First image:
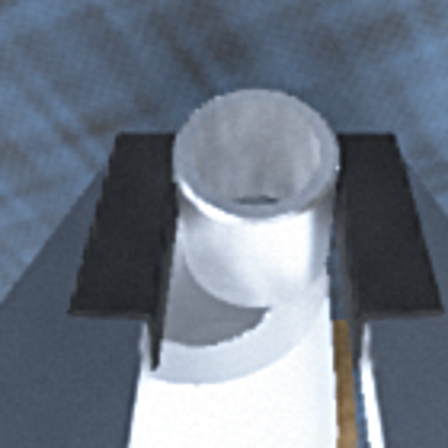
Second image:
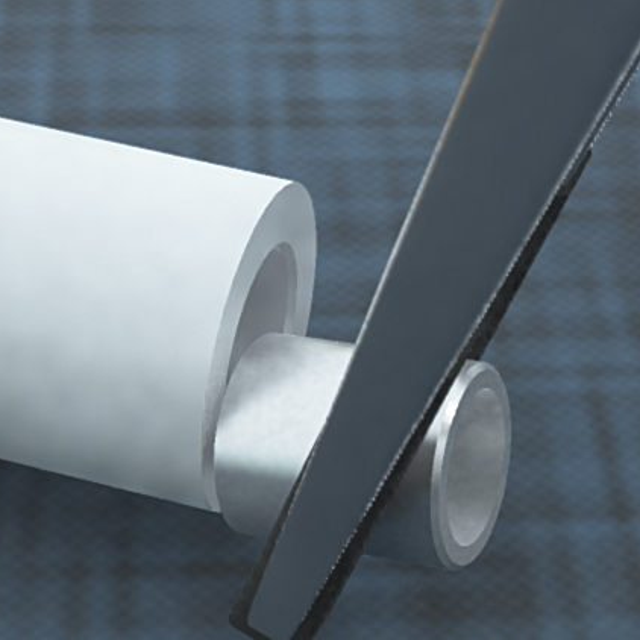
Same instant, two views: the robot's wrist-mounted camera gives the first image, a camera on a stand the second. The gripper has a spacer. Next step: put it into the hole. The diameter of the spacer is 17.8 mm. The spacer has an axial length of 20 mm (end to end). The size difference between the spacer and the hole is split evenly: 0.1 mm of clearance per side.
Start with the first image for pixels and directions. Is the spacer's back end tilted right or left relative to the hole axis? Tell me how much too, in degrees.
right, 3°
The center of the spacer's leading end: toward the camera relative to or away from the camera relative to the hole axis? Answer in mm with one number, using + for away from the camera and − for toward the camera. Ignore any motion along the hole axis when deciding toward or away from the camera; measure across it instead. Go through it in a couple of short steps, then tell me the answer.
The first image: leading end at (256, 242), hole at (203, 281)
The second image: leading end at (260, 433), hole at (261, 347)
Let g be the gap along the axis, d the offset away from the first image's camera, and s the offset to the right in the first image
s ≈ 7.2 mm
In the first image it looks 3.5 mm out along the axis: 0.6 g + 0.8 d - 0.04 s = 3.5
In the second image it looks 1.7 mm out along the axis: 0.97 g + 0.19 d - 0.17 s = 1.7
Solving: g = 2.4 mm, d = 2.9 mm
=> 2.9
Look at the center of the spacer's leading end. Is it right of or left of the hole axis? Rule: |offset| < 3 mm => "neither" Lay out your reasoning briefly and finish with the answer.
Leading end at (256, 242), hole at (203, 281)
Gap along the axis ≈ 2.4 mm
Pushed straight in, it lands at (257, 254)
Its miss has a component of 58.7 px right
Scale that way ≈ 8.15 px/mm
Offset = 58.7 / 8.15 = 7.2 mm
=> right
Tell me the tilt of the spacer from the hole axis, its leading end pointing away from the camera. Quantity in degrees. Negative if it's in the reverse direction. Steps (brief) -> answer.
If it were straight, the spacer would be seen about 39° from end-on
It's seen about 28° from end-on
Its back end leans 39 - 28 = 11° toward the camera, so its leading end points away from the camera
=> 11
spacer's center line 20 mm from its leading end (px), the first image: (256, 153)
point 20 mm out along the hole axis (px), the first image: (180, 173)
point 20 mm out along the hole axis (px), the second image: (476, 397)
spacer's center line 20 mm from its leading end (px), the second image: (472, 466)
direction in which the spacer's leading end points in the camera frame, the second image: [-0.93, -0.10, 0.36]
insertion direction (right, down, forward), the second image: [-0.96, -0.21, 0.20]
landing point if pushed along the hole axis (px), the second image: (235, 427)
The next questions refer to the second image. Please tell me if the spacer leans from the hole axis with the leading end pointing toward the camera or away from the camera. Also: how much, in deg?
away, 10°
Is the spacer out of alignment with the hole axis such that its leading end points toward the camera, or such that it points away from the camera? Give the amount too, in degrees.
away, 10°
